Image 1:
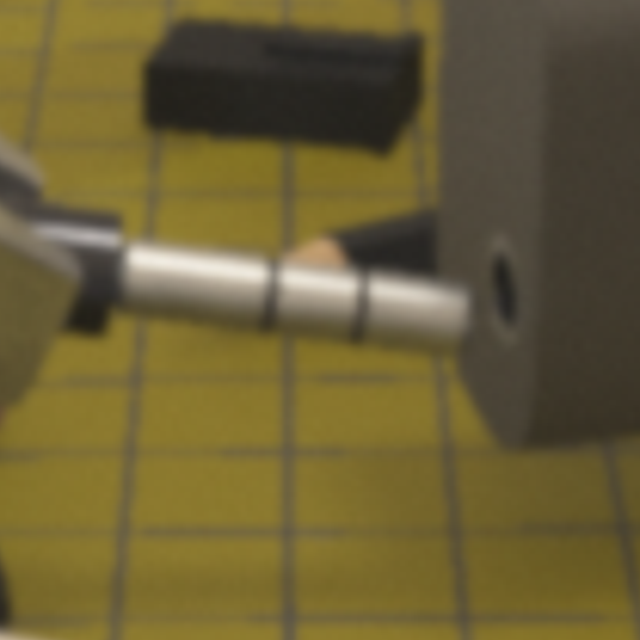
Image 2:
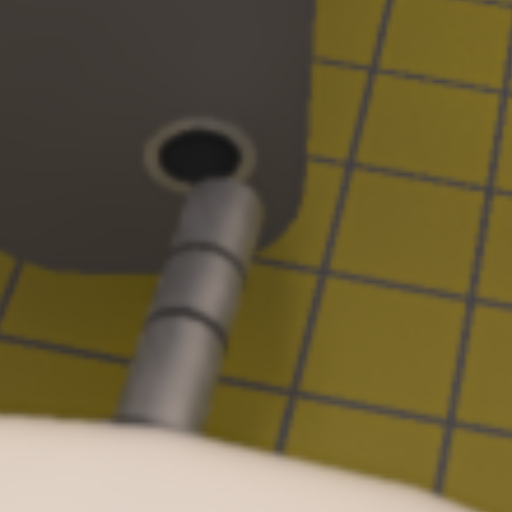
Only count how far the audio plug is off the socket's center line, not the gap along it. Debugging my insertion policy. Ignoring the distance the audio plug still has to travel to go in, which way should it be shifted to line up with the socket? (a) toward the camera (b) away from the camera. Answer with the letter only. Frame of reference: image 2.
a

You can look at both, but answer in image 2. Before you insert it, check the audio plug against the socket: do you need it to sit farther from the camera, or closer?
Closer

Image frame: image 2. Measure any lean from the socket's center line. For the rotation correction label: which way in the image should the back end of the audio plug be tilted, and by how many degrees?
Right, 11.1°

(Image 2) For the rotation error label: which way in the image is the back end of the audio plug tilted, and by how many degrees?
Left, 11.1°

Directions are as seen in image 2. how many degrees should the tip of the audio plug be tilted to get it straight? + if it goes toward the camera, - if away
+10.1°

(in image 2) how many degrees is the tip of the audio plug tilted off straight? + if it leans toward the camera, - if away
-10.1°

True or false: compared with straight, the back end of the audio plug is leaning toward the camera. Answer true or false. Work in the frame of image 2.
true

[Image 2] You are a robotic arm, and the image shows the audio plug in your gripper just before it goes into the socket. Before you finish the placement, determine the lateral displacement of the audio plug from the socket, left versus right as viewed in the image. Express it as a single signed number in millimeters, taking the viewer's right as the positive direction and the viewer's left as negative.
+2 mm
